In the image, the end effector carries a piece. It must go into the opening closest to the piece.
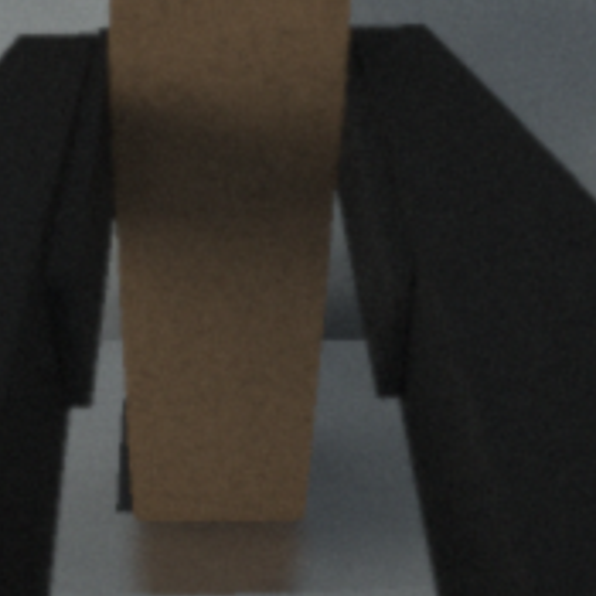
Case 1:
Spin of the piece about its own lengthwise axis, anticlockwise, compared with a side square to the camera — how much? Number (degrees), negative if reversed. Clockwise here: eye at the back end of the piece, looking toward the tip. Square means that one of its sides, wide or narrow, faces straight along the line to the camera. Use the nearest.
1
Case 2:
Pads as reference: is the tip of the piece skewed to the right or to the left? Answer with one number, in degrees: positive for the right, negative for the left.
-3
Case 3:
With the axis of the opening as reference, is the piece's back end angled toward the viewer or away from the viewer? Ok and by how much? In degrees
toward, 1°
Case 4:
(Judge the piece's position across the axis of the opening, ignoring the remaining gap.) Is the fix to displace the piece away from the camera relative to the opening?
Yes
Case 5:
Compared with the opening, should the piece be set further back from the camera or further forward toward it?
Further back
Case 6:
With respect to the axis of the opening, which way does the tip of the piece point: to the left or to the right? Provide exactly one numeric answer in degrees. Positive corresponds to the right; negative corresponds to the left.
1
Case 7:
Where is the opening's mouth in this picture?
(199, 454)
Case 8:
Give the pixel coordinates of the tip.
(217, 463)
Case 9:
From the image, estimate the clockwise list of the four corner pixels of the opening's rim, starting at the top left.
(122, 399), (273, 400), (285, 512), (116, 512)
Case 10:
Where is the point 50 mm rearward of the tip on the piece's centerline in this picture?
(224, 90)
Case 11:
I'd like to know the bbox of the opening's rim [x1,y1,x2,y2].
[116, 399, 285, 512]
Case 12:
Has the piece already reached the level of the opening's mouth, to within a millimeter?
yes
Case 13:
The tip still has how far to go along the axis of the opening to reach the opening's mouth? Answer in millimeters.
0.6 mm
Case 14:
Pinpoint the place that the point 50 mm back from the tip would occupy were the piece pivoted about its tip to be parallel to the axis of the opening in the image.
(230, 84)
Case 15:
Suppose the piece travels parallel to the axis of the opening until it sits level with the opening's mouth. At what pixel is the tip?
(217, 466)
